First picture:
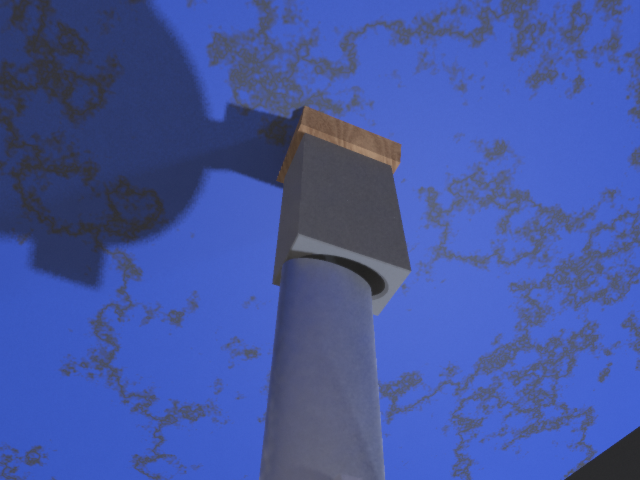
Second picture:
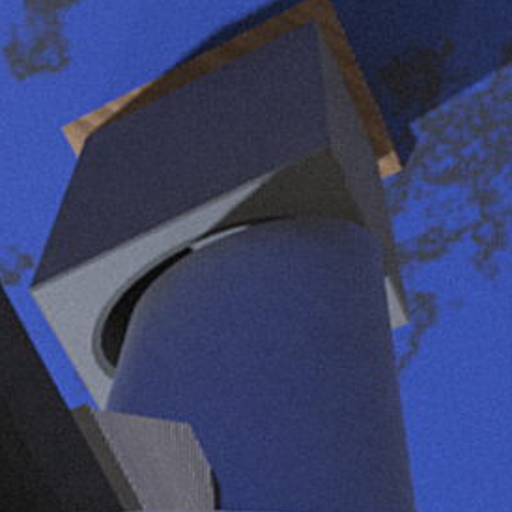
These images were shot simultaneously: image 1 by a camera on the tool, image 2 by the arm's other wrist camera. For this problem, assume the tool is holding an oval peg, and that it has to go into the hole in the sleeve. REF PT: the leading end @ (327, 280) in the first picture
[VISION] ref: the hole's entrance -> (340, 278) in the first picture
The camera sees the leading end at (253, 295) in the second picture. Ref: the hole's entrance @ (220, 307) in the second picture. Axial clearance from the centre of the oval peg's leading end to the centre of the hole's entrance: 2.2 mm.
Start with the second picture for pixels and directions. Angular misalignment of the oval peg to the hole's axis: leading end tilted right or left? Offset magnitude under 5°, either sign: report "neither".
neither
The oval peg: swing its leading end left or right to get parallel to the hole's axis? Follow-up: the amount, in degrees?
left, 1.4°
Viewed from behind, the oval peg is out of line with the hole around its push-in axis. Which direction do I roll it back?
Counterclockwise
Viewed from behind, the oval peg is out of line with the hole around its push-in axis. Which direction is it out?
Clockwise
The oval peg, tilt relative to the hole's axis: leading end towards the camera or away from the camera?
away
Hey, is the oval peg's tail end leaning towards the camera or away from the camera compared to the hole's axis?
towards
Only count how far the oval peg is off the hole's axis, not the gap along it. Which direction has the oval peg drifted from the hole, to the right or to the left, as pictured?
It has drifted to the right.
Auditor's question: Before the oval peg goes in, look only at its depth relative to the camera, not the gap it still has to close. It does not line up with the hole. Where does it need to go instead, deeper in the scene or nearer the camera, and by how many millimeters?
Deeper in the scene, 3 mm
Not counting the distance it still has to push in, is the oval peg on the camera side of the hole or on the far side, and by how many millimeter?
On the camera side, 3 mm.
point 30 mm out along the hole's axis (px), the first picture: (343, 356)
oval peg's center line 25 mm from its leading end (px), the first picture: (326, 346)
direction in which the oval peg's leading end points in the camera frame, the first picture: [0.02, -0.67, 0.74]
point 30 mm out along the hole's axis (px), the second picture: (211, 423)
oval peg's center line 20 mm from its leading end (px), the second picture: (247, 362)
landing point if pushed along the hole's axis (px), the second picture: (253, 287)
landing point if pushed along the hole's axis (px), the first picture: (327, 275)
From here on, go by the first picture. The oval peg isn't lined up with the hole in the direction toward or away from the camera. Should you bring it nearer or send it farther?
Farther
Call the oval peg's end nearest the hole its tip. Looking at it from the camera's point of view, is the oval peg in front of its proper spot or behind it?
front
